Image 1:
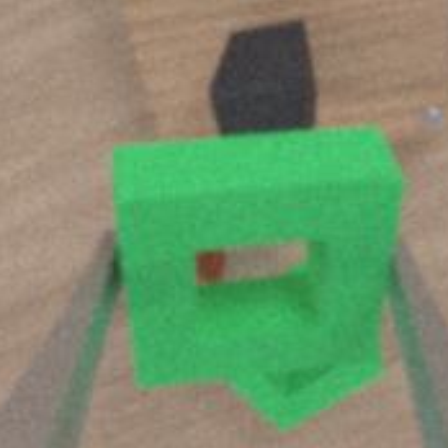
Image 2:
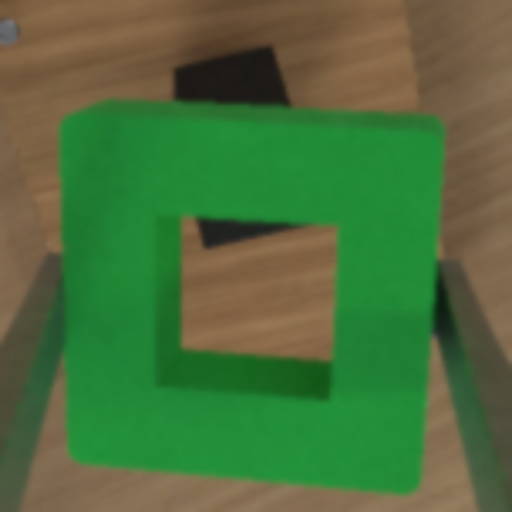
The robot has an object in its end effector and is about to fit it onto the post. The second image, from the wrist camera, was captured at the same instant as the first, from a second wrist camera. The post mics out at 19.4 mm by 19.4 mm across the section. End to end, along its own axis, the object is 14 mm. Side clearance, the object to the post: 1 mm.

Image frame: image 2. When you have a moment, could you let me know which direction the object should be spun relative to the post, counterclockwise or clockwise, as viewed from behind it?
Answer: Counterclockwise
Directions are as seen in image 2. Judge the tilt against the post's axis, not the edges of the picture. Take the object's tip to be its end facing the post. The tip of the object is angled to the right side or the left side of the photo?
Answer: It is angled to the right side.
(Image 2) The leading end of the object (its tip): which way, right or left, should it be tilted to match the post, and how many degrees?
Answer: Left, 12°
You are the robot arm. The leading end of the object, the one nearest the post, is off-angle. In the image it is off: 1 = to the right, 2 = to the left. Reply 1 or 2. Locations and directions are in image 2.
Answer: 1
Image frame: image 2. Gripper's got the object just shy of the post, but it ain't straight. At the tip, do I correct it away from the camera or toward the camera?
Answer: Toward
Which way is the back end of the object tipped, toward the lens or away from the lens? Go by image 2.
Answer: Toward the lens
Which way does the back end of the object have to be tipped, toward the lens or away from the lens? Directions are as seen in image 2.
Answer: Away from the lens
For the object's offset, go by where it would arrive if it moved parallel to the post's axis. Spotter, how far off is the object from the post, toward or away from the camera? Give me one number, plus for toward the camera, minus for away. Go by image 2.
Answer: +4 mm
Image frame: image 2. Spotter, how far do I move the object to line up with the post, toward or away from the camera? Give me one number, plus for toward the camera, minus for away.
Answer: -4 mm
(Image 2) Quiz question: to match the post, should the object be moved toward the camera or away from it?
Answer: Away from it
